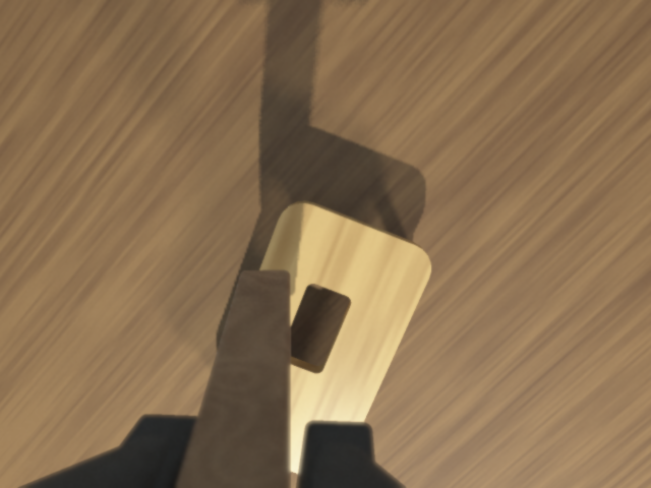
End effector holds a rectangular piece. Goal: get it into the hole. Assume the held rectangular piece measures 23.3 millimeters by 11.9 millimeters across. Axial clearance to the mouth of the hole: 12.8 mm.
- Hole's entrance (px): (314, 329)
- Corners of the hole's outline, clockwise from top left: (308, 281), (353, 298), (320, 375), (277, 359)
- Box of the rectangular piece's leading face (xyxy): [239, 269, 290, 359]
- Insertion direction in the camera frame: [0.04, -0.20, 0.98]
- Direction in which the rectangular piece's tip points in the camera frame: [-0.08, -0.26, 0.96]
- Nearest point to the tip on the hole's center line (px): (311, 350)
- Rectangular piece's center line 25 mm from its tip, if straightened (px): (243, 363)
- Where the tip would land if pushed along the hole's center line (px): (273, 297)
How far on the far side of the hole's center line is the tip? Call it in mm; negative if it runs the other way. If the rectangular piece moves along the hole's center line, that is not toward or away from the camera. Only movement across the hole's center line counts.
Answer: -5.4
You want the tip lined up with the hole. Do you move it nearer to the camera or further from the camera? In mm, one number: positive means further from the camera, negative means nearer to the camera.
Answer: 5.4
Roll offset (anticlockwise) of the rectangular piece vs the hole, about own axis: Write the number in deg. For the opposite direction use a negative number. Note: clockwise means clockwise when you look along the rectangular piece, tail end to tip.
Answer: 20
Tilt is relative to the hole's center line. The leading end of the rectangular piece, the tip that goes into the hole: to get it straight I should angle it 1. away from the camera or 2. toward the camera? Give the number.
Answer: 1
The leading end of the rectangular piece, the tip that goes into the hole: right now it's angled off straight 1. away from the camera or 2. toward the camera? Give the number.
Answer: 2
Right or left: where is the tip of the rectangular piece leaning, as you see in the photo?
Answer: left
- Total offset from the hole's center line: 14.1 mm
